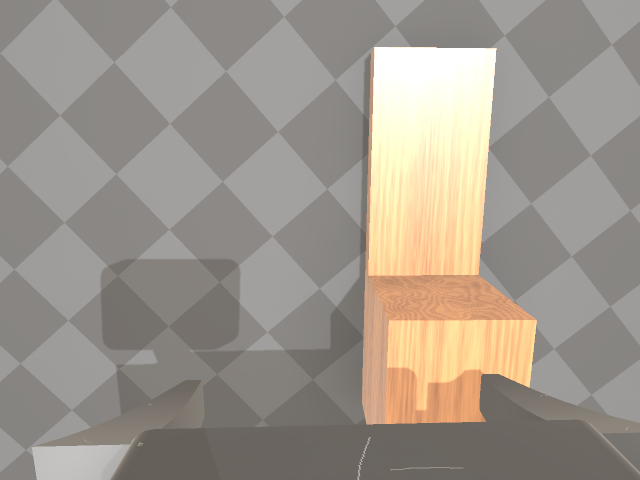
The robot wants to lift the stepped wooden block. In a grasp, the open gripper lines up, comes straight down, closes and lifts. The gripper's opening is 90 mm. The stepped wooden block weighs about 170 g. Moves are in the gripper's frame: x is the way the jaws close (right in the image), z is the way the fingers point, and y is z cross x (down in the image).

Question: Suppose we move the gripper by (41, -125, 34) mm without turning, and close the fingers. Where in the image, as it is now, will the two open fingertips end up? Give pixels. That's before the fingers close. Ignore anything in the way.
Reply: (325, 7) and (585, 6)

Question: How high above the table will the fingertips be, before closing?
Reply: 40 mm

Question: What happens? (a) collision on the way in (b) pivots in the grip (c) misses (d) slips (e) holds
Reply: c

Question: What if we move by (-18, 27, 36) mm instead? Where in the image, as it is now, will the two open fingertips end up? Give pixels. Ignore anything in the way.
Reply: (183, 409) and (401, 404)
